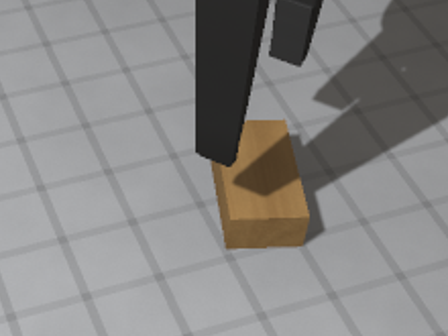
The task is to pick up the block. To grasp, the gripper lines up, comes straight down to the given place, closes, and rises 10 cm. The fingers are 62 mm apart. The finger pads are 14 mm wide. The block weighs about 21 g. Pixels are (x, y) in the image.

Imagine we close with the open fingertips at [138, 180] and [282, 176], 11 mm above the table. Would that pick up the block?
No.
